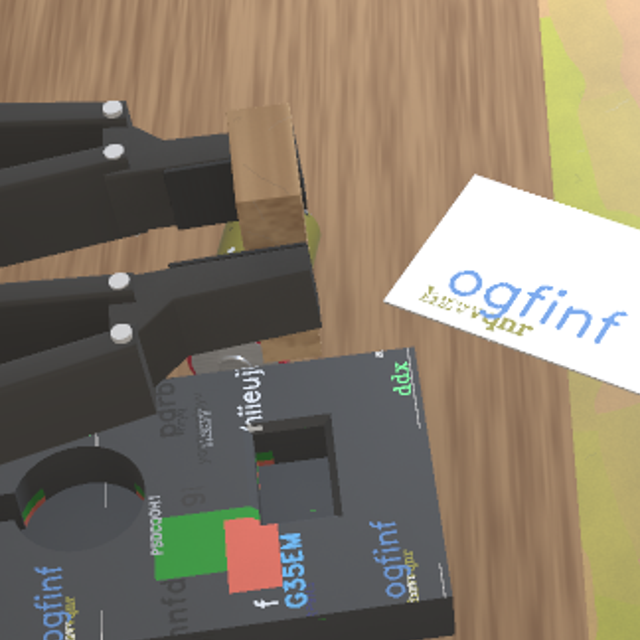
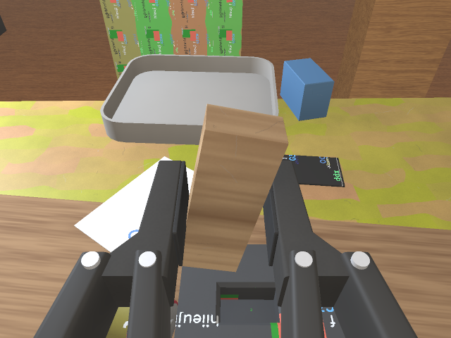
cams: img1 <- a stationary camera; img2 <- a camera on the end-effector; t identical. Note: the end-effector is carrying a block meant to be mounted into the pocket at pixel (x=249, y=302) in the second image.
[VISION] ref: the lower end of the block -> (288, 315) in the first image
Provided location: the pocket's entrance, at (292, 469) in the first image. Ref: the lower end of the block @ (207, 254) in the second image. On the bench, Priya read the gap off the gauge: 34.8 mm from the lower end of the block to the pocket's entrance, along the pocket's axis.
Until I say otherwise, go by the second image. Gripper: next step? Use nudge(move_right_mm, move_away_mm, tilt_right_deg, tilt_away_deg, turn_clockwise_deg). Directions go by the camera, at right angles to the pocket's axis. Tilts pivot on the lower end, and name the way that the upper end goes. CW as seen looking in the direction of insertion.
nudge(19.4, -3.4, -12, 0, 0)
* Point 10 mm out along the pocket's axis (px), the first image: (288, 444)
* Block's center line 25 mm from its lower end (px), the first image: (279, 261)
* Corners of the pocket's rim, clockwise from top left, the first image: (251, 429), (323, 420), (333, 510), (259, 520)
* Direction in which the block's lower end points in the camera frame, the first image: [-0.02, 0.55, 0.83]
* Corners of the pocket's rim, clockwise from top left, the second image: (220, 285), (276, 285), (280, 320), (219, 320)
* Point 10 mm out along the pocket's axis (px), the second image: (250, 292)
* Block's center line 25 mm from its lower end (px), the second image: (218, 218)
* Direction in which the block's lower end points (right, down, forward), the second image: [-0.20, 0.73, 0.65]
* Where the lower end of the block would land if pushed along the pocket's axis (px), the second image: (210, 294)
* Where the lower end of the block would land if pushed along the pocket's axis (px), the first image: (301, 407)
